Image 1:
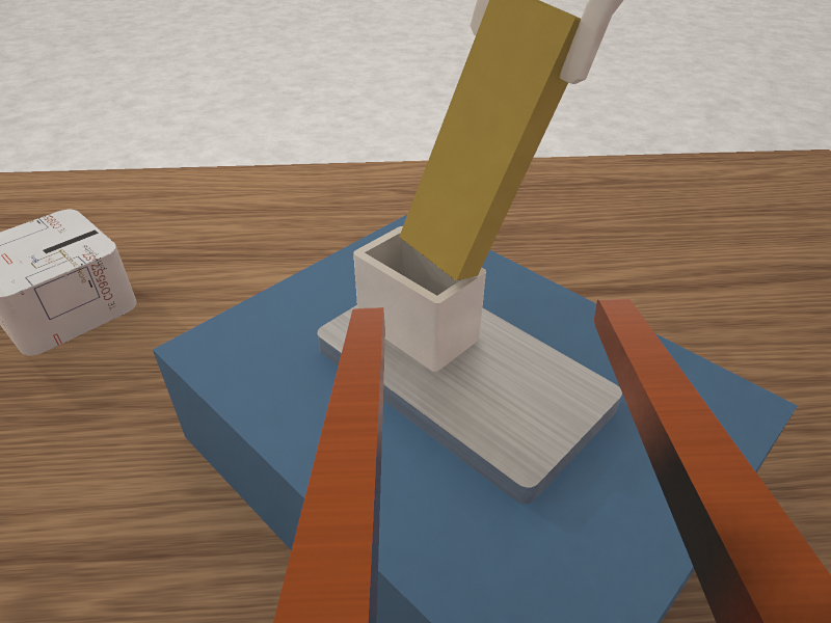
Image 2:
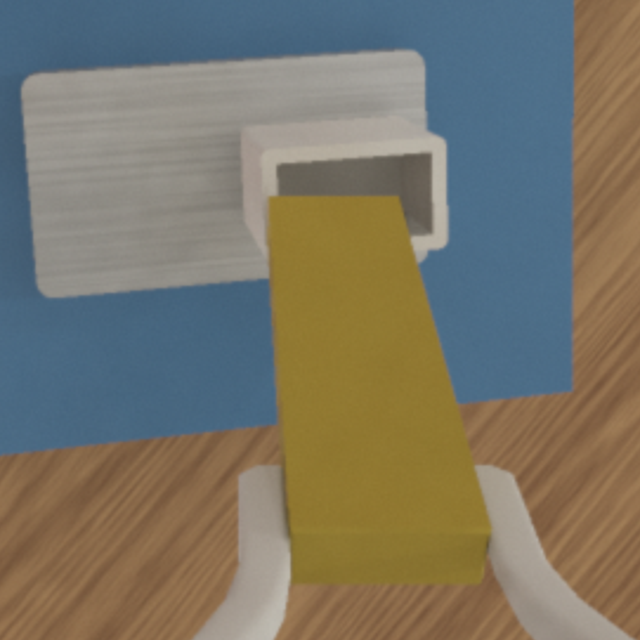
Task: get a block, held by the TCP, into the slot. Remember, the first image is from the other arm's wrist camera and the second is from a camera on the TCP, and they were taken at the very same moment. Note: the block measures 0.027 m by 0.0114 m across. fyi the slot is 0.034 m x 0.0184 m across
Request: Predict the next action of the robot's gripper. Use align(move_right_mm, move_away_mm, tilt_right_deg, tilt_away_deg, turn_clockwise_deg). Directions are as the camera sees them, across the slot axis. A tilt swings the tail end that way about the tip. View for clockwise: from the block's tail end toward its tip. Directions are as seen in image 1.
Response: align(-6.3, 2.5, -19, -9, -1)
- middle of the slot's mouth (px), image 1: x=418, y=261
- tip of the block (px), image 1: x=437, y=257
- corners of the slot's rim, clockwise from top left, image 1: x=364, y=252, x=402, y=231, x=474, y=270, x=437, y=295
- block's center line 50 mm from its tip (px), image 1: x=499, y=111
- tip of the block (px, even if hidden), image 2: x=331, y=217
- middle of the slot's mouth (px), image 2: x=356, y=200
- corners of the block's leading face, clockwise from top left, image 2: x=270, y=197, x=395, y=197, x=391, y=237, x=269, y=237
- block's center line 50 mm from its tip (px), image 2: x=361, y=394
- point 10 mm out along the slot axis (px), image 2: x=369, y=211
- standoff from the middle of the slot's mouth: 4 mm
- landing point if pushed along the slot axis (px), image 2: x=327, y=213
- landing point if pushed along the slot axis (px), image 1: x=437, y=266
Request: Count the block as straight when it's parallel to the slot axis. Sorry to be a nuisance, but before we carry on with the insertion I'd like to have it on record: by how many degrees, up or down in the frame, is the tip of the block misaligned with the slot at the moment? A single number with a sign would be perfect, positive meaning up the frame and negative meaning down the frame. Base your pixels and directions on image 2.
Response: +20.2°
